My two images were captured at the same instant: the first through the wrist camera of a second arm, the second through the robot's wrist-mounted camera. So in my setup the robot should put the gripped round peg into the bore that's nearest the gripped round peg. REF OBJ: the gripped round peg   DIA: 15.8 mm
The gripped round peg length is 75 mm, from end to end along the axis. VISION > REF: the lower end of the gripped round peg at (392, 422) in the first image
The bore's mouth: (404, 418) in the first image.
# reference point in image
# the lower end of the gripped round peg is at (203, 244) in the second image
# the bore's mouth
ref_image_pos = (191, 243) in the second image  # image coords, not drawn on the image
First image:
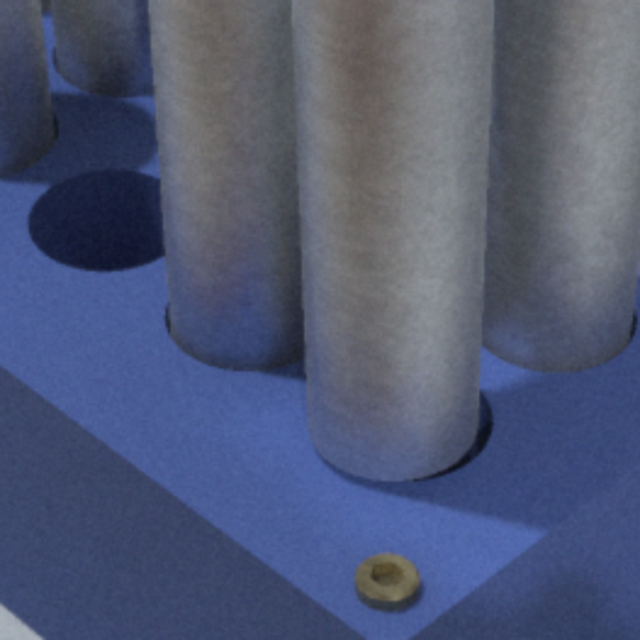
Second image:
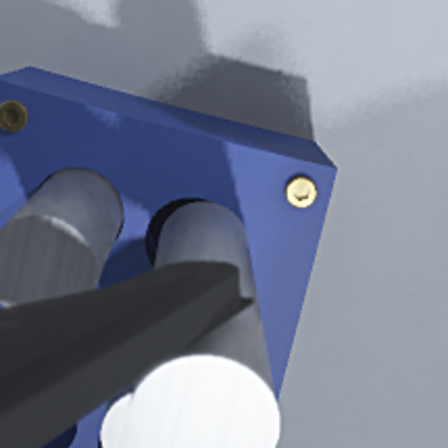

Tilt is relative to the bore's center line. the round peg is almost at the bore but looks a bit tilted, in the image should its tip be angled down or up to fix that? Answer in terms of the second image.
its tip should be angled down.
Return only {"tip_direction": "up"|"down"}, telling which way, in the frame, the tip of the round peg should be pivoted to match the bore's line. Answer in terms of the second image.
{"tip_direction": "down"}
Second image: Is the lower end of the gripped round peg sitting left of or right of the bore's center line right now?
right
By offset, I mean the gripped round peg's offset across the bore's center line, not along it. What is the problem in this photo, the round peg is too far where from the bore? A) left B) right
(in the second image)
B
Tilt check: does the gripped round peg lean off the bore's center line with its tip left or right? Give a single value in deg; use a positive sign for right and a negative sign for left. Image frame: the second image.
0
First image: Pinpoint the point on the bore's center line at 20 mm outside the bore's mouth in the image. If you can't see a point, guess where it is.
(410, 247)
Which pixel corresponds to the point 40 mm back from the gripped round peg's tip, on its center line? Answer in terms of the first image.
(392, 42)
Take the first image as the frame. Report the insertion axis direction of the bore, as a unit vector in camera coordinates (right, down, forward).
[0.00, 0.66, 0.75]
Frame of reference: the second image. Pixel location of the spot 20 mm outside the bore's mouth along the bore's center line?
(189, 271)
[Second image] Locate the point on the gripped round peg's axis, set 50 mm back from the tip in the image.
(203, 343)
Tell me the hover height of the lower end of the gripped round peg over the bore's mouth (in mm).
1.3 mm
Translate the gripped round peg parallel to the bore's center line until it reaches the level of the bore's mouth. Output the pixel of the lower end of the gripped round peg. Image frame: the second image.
(203, 242)
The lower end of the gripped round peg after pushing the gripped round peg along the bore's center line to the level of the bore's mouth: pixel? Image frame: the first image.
(392, 432)
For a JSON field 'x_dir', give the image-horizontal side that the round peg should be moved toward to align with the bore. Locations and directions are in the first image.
right
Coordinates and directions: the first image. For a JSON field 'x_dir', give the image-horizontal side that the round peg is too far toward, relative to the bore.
left
